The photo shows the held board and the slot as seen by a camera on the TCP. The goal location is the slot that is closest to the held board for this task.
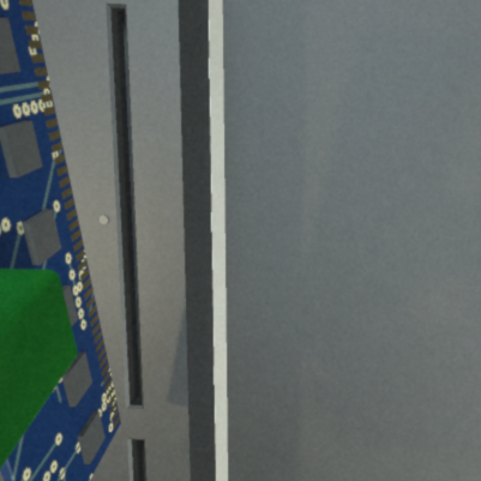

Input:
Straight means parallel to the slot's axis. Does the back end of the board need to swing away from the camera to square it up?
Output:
Yes
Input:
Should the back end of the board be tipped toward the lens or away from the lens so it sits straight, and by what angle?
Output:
Away from the lens, 4°
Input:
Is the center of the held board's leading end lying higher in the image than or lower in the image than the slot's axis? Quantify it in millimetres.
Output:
lower, 2 mm
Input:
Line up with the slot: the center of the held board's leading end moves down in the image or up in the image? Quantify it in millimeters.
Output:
up, 2 mm
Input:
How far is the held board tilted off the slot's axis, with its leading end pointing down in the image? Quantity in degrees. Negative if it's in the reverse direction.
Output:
-16
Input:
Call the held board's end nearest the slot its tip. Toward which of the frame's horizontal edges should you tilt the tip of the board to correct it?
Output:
Toward the bottom edge
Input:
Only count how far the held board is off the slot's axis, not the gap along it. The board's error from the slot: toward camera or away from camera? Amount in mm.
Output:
Toward camera, 1 mm.
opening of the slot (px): [126, 220]
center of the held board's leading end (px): [78, 236]
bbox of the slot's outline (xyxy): [109, 10, 140, 403]
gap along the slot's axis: 22 mm
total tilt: 16 deg
